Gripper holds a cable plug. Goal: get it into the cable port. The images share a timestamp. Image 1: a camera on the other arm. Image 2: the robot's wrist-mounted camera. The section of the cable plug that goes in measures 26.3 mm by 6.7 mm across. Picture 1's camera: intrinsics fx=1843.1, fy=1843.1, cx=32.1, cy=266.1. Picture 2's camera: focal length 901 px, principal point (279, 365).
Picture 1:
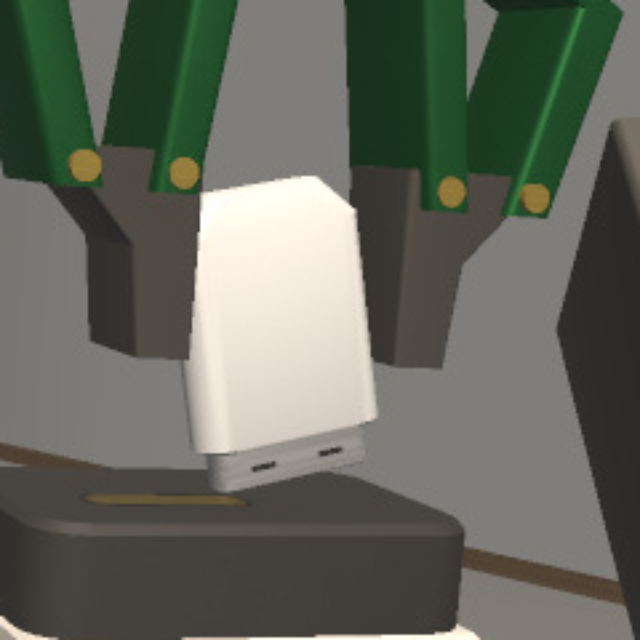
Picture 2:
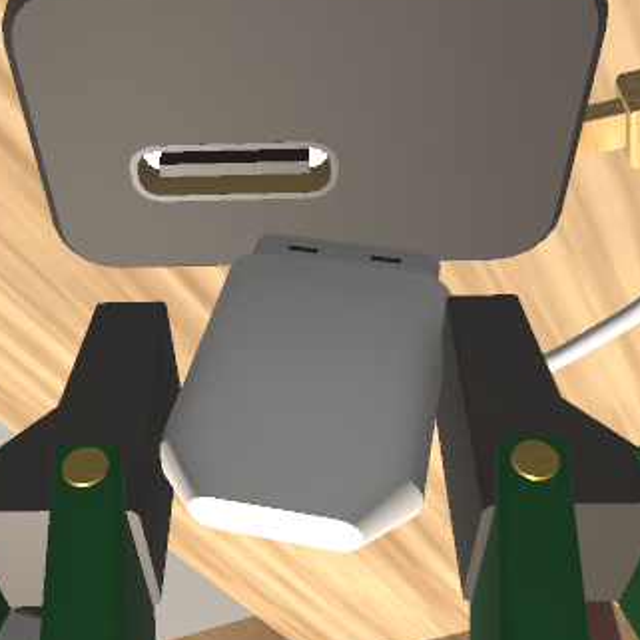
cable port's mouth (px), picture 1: (166, 500)
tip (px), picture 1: (289, 473)
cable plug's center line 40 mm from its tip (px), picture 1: (260, 220)
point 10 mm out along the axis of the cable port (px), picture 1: (172, 437)
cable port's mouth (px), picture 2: (234, 172)
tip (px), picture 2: (347, 259)
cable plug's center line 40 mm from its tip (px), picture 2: (284, 485)
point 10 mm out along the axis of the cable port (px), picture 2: (230, 216)
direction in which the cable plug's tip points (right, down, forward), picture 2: [0.23, -0.72, 0.65]
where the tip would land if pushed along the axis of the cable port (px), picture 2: (345, 229)
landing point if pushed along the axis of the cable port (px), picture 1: (286, 515)
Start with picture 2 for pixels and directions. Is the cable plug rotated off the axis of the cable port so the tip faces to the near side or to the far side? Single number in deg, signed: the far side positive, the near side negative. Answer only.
-1
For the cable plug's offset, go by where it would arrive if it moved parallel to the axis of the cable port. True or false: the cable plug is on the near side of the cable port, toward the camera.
False
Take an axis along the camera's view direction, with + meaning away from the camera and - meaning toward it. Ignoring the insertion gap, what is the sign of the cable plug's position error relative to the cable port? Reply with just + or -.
+
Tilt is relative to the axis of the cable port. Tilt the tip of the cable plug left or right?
Left
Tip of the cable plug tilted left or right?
Right
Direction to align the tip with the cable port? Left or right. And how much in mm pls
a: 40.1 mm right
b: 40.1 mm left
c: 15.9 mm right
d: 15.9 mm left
d
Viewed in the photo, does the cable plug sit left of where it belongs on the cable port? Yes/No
No
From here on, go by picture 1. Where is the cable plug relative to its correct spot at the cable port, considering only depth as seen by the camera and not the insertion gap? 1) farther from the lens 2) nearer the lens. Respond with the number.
2
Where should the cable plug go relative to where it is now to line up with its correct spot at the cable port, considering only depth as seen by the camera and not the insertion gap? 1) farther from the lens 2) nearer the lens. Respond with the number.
1
